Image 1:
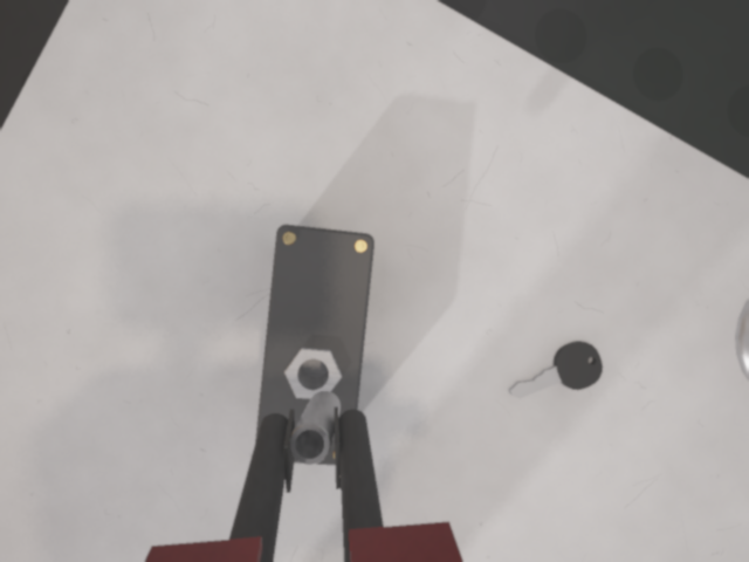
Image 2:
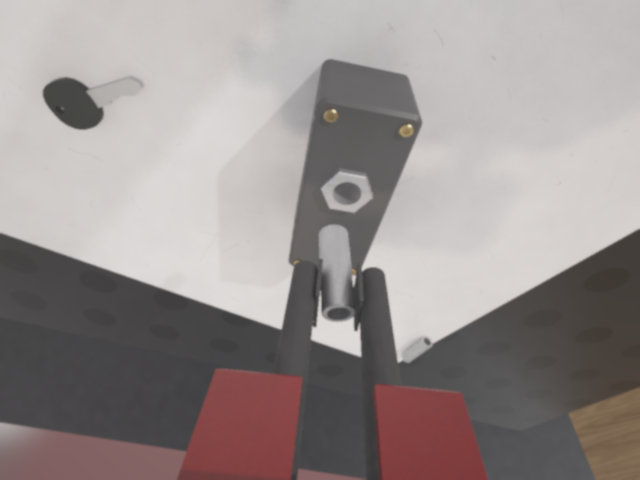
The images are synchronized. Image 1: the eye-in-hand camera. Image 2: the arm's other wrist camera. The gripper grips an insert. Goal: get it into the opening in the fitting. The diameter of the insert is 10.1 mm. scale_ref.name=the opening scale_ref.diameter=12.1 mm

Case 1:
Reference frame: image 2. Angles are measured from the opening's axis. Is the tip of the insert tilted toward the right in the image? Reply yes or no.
no
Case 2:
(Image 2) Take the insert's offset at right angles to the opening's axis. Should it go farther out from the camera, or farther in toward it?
Farther out from the camera, 4.2 mm.
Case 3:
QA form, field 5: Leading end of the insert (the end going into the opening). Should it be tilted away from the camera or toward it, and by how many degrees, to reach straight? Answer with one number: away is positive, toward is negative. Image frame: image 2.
2°
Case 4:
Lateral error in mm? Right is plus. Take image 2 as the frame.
-5.0 mm
